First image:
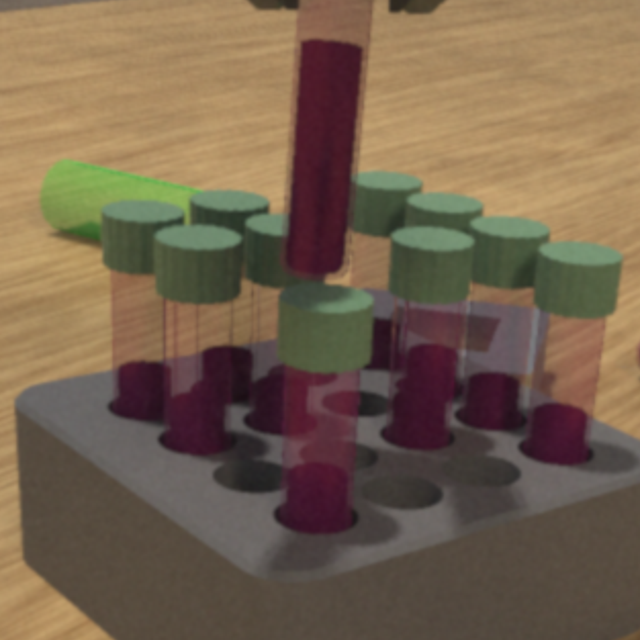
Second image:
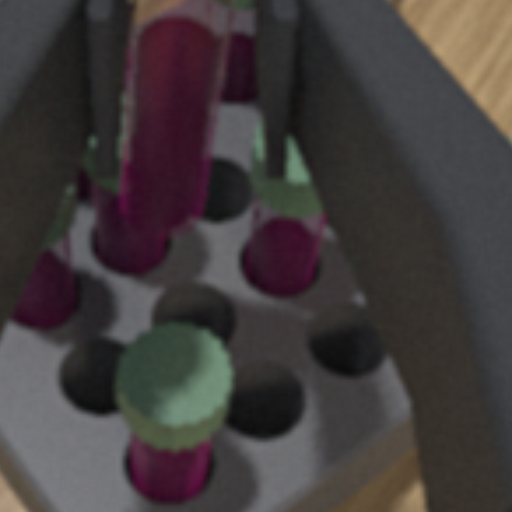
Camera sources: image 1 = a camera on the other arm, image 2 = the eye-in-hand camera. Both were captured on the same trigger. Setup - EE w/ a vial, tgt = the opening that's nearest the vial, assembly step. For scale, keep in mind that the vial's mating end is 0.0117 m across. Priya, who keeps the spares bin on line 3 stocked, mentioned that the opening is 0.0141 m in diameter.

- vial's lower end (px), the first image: (314, 271)
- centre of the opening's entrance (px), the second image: (193, 318)
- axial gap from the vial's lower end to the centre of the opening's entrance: 32 mm
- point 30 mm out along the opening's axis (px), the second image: (201, 229)
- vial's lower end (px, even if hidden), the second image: (161, 205)
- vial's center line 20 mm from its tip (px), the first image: (323, 151)
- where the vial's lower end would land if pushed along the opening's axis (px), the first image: (306, 448)

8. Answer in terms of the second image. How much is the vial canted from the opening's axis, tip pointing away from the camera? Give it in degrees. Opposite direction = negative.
0
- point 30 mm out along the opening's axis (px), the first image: (347, 291)
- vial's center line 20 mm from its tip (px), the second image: (169, 127)
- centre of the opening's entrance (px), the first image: (338, 455)
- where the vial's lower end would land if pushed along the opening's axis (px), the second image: (158, 305)
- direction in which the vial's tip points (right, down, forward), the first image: [-0.10, 0.87, 0.49]

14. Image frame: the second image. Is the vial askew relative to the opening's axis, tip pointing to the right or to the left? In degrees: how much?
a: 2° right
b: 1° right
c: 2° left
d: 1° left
c

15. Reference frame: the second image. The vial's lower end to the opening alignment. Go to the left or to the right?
right

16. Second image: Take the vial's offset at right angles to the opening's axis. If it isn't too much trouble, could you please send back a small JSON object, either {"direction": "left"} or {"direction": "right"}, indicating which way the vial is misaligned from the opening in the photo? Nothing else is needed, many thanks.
{"direction": "left"}

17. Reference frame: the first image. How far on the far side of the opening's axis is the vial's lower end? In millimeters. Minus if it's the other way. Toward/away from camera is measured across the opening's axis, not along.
2

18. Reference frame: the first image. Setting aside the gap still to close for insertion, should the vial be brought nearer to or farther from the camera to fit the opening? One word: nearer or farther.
nearer
